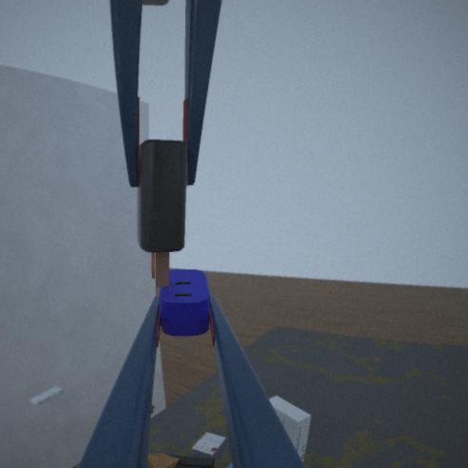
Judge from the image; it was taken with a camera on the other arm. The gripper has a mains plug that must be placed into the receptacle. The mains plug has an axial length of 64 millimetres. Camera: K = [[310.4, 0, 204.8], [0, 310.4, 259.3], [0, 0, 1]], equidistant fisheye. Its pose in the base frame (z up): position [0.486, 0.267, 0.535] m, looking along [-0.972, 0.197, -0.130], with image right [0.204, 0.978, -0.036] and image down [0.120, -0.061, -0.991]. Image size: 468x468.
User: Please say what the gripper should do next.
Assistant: Tilt the mains plug's rear end 2 degrees to the left and 4 degrees toward the viewer, pivoting on its leading end. Twist it 13 degrees clockwise, as seen from its rear end. Move the mains plug 10.8 mm to the right and 1.4 mm toward the viewer. Then push it straight in.
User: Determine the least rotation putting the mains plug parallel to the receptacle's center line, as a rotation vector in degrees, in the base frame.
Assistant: [3, 4, -1]
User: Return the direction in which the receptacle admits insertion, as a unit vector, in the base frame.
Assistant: [-0.23, 0.00, -0.97]
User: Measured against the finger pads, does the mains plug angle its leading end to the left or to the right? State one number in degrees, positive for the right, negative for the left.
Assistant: -2
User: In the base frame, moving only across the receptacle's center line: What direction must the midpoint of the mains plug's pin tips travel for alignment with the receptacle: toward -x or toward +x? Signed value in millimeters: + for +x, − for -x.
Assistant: 2.3
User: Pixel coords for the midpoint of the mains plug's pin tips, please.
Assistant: (159, 282)
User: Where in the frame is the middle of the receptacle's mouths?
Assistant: (182, 288)
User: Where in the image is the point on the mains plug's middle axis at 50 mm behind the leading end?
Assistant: (161, 174)
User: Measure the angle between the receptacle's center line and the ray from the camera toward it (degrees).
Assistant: 64 degrees
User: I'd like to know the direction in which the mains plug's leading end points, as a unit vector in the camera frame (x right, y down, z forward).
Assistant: [-0.04, 0.96, 0.27]
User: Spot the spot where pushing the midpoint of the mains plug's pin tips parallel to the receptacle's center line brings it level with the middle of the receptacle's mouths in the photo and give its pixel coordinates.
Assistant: (160, 288)
